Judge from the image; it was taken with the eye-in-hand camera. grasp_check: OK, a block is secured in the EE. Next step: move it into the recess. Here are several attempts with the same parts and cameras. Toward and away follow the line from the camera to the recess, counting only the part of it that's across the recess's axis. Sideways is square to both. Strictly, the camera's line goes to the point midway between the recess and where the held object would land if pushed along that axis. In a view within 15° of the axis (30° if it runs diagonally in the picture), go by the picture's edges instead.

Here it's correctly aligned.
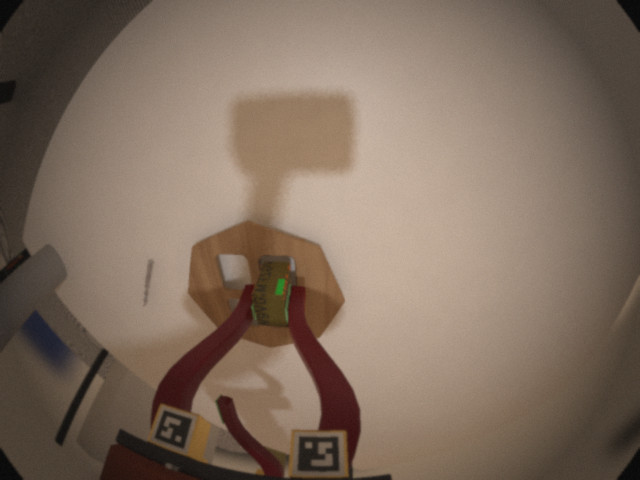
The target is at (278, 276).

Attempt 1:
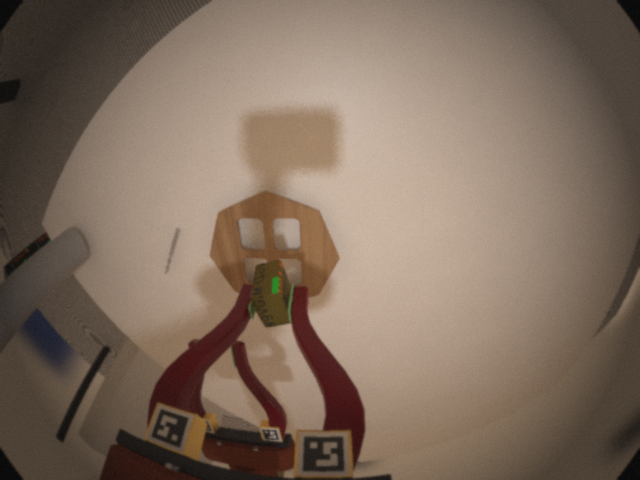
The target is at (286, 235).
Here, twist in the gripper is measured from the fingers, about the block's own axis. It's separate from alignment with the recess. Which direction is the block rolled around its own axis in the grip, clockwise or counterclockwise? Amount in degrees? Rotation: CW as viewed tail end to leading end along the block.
counterclockwise, 12°

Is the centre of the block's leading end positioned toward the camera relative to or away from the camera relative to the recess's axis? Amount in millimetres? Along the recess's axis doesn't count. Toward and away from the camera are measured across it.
away, 2.4 mm

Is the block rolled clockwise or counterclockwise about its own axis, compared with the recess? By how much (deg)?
counterclockwise, 12°

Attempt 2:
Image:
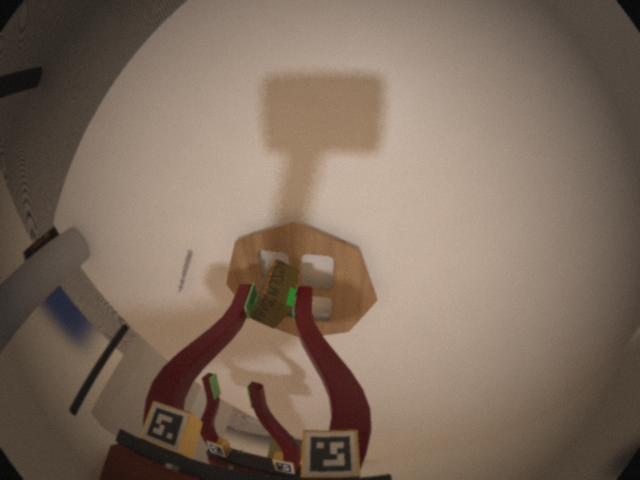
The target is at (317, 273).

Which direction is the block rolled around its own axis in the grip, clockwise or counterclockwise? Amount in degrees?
clockwise, 31°

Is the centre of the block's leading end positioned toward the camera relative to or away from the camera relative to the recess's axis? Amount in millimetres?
toward, 0.3 mm

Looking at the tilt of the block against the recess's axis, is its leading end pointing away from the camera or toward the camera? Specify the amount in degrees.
0°

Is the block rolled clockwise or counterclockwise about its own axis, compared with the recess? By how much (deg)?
clockwise, 31°

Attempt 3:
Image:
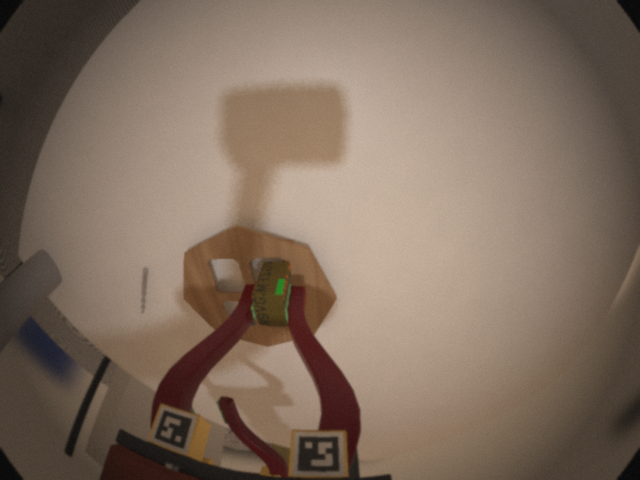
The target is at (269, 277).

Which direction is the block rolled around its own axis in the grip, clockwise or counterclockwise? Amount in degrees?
0°

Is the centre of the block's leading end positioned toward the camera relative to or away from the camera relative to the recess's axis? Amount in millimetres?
toward, 3.4 mm

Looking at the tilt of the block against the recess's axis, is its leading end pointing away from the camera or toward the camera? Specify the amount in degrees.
away, 1°

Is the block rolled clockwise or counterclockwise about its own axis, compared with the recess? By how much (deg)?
clockwise, 2°

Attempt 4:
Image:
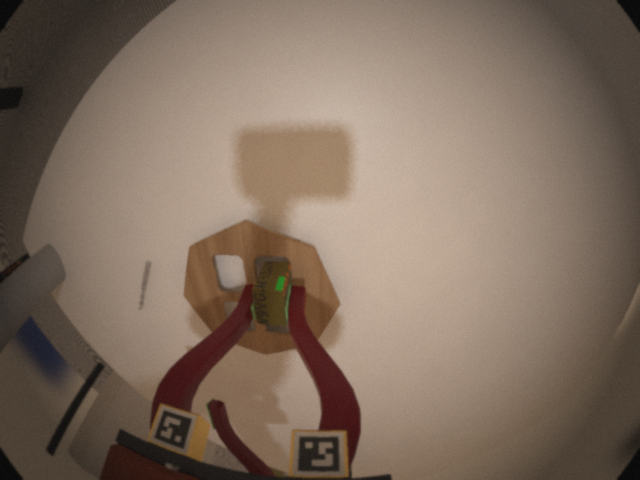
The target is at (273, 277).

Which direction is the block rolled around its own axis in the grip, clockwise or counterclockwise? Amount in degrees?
0°

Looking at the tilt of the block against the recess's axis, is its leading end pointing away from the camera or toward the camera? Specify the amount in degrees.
0°

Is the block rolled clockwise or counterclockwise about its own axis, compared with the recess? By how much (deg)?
0°

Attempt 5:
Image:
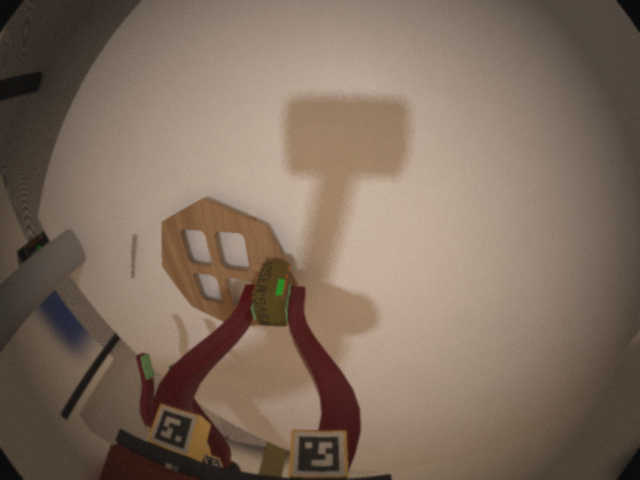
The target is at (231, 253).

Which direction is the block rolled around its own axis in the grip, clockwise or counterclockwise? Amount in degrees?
0°

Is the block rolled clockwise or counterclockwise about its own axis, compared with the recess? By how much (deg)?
0°

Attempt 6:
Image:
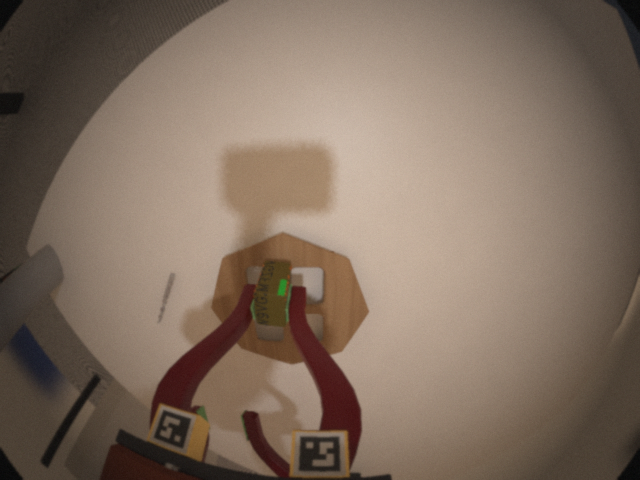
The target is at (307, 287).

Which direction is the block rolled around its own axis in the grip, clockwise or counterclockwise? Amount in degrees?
clockwise, 5°

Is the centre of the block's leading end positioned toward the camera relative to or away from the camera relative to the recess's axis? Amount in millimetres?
toward, 6.2 mm

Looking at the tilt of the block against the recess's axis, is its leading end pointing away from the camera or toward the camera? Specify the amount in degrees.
toward, 9°

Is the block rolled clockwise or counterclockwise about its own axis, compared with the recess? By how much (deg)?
clockwise, 5°

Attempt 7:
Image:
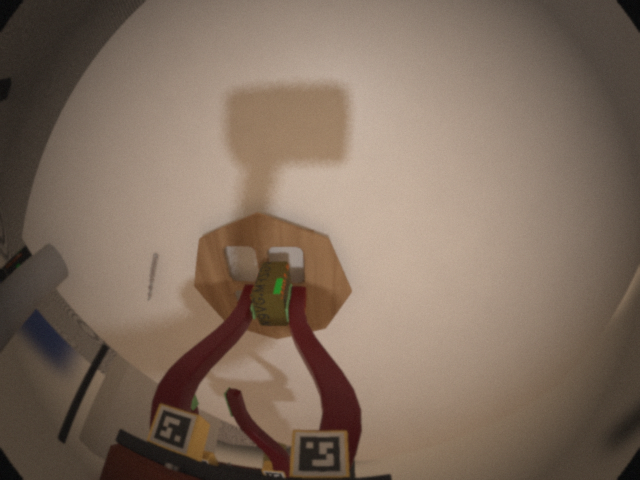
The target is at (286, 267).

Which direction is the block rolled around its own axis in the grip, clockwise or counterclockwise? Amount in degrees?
counterclockwise, 4°

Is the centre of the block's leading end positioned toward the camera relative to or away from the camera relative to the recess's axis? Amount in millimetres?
away, 4.4 mm

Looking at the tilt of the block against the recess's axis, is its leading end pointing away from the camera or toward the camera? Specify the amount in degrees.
away, 2°

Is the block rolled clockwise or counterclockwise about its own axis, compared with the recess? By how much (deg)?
counterclockwise, 4°
